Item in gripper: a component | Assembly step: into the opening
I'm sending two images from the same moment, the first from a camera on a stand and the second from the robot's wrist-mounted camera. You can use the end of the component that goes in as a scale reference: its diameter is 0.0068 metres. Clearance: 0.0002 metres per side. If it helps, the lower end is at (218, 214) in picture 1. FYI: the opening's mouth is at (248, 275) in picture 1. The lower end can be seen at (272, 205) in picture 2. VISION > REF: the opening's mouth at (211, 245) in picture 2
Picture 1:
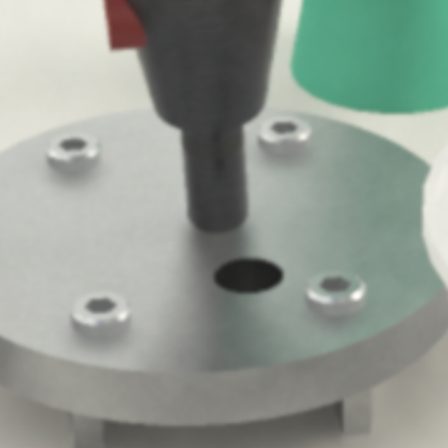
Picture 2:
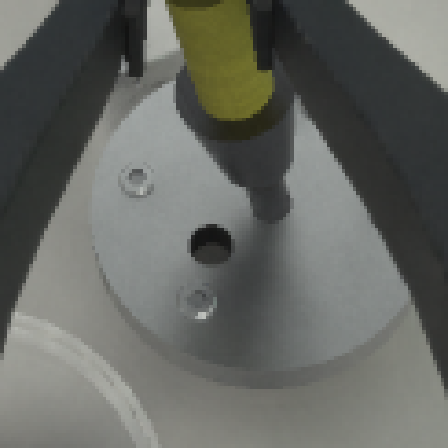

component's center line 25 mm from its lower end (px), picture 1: (204, 25)
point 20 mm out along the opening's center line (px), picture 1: (245, 105)
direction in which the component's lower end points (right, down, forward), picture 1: [0.02, 0.80, 0.61]
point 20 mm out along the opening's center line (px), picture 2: (208, 177)
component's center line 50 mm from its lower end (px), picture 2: (216, 24)
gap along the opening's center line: 0.7 mm
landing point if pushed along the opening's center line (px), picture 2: (272, 207)
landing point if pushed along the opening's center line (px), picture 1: (218, 219)
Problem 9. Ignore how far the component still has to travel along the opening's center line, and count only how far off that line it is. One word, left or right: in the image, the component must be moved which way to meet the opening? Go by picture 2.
left
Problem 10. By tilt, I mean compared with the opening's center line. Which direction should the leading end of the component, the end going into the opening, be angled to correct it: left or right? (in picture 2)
left
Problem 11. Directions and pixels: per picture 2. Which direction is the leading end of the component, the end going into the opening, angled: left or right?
right
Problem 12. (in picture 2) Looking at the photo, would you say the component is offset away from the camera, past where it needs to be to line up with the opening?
Yes
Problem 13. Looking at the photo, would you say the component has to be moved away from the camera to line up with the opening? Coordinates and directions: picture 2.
No
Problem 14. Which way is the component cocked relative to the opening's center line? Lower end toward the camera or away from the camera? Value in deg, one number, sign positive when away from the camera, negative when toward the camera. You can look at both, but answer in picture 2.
1
